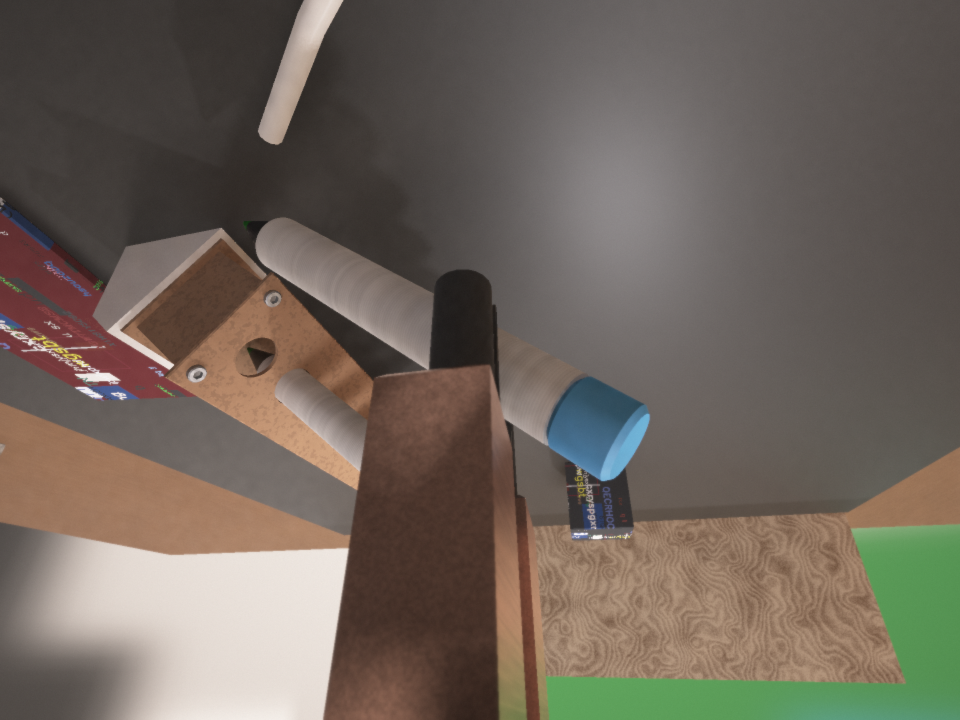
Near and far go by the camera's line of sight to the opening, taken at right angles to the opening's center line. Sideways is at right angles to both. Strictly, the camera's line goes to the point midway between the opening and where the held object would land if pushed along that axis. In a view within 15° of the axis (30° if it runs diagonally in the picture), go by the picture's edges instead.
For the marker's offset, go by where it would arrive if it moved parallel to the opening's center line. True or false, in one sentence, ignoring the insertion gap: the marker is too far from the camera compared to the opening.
False, it is not too far from the camera.

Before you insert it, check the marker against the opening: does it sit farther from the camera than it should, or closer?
Closer

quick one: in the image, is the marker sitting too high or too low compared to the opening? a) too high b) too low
a

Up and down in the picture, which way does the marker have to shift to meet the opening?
Down

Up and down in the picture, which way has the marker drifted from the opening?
Up

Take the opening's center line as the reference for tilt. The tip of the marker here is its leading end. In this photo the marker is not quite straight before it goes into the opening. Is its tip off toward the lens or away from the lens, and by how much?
Away from the lens, 2°
